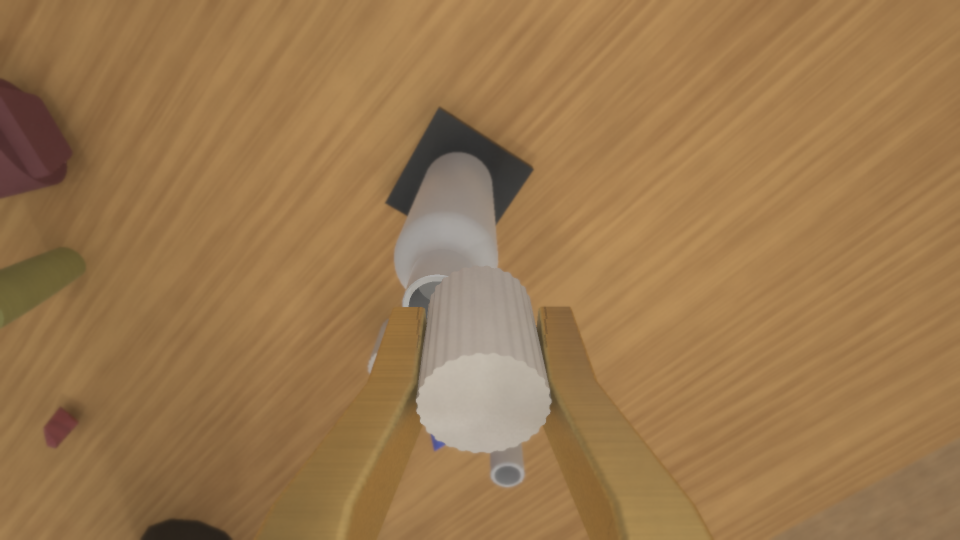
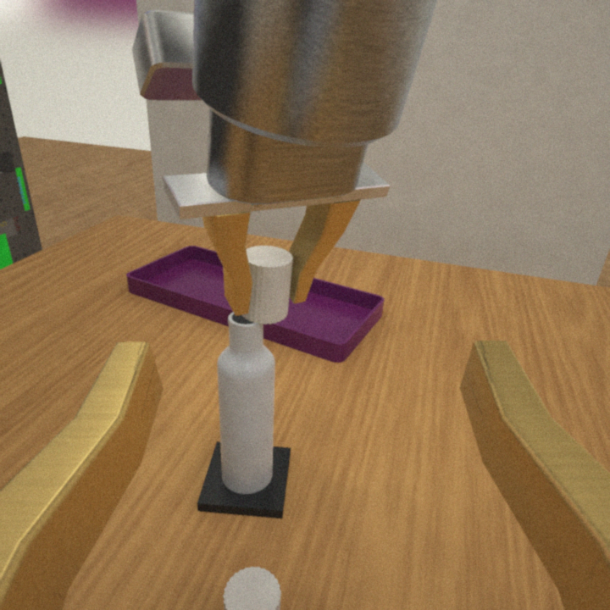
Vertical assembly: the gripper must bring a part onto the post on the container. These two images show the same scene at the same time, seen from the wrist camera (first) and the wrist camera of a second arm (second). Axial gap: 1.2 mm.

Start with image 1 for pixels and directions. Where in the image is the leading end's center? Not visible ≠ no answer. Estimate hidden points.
(479, 310)
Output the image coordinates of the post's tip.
(438, 307)
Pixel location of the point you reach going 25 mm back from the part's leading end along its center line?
(483, 388)
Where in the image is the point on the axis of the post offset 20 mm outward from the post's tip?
(429, 360)
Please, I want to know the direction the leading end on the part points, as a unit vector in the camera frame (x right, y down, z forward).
[-0.02, -0.48, 0.88]
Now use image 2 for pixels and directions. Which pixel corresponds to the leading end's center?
(263, 311)
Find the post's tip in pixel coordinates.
(245, 317)
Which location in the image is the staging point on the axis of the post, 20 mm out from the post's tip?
(245, 279)
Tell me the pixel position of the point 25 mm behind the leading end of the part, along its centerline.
(267, 264)
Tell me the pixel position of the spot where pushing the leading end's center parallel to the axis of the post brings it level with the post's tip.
(263, 313)
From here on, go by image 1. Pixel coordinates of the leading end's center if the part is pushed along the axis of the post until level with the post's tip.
(479, 307)
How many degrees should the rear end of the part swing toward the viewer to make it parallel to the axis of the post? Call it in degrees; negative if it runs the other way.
3
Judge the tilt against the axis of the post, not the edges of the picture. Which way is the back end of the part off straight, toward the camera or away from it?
Away from the camera, by 3°.
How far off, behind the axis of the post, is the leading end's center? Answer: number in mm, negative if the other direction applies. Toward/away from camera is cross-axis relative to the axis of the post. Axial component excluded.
-1
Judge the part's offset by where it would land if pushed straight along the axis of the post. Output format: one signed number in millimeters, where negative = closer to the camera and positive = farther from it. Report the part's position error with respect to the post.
-1
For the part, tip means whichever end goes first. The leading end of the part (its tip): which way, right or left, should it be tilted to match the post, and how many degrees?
Right, 2°
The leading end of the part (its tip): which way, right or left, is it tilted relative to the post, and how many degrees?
Left, 2°
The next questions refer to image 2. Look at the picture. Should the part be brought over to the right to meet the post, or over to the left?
left
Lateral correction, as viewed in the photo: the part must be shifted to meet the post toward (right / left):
Left
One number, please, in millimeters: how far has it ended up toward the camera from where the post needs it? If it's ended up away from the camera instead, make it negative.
-4 mm
